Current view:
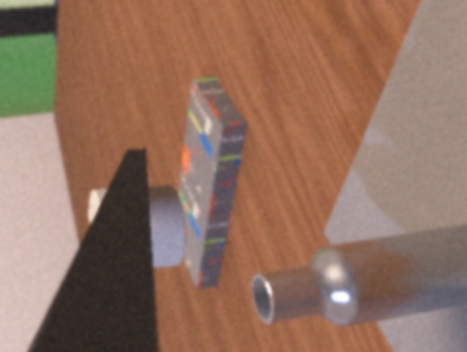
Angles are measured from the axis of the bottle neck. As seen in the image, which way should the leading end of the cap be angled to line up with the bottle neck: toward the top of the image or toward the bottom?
top
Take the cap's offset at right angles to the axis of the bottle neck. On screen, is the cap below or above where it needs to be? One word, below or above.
above
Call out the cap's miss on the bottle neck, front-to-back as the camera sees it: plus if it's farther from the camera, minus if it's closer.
-36.6 mm
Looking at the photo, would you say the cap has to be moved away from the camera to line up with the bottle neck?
Yes
